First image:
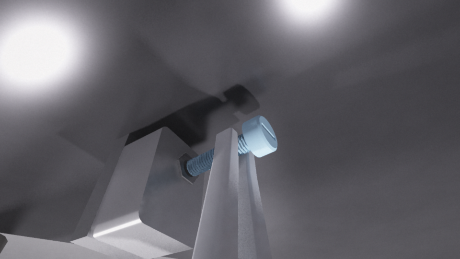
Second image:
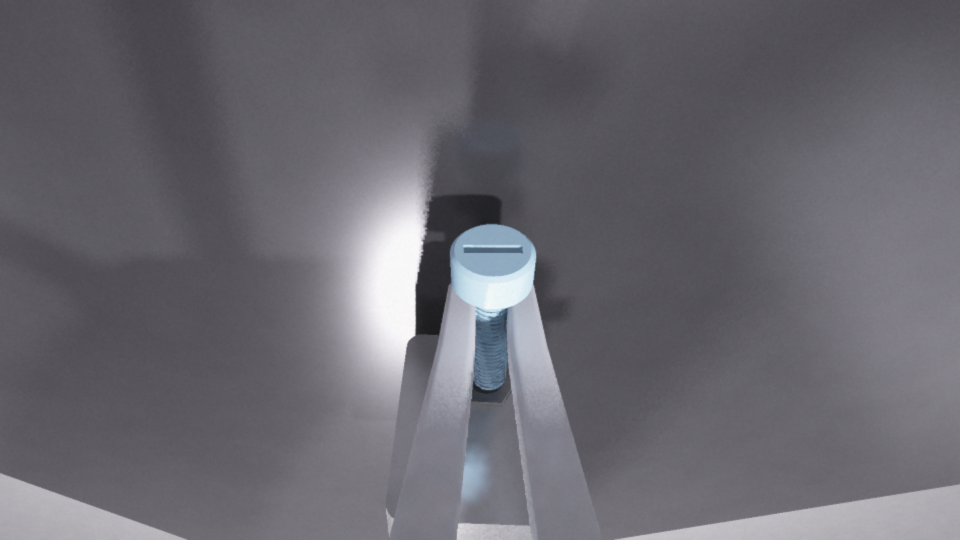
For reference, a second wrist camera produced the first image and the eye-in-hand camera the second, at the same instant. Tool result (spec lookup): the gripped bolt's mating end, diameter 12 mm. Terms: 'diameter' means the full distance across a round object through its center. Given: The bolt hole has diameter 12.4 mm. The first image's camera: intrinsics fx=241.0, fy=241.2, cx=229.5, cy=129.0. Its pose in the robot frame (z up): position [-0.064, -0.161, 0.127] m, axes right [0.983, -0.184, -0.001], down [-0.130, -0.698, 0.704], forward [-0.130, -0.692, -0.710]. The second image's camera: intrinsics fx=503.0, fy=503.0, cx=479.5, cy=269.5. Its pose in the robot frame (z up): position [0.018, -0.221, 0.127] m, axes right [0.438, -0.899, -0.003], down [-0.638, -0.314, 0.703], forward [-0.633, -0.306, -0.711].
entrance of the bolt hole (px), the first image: (189, 168)
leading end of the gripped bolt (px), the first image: (192, 168)
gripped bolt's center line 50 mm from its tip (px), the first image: (254, 138)
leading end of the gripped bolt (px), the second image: (488, 376)
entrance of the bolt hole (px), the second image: (485, 378)
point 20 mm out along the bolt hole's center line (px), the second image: (491, 343)
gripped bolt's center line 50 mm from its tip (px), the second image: (492, 275)
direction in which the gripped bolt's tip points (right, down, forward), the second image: [-0.01, 0.71, 0.71]
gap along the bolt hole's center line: 1.6 mm
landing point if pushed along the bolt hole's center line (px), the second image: (488, 378)
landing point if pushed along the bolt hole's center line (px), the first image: (190, 168)
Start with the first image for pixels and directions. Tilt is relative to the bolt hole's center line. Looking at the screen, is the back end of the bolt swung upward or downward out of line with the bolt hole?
upward
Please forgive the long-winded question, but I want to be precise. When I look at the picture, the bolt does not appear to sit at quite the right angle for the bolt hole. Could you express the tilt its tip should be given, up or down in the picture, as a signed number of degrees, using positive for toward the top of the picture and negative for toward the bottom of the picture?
+3°
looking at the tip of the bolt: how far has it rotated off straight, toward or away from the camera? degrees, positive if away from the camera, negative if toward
+4°
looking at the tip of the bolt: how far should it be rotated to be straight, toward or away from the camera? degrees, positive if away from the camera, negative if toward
-4°
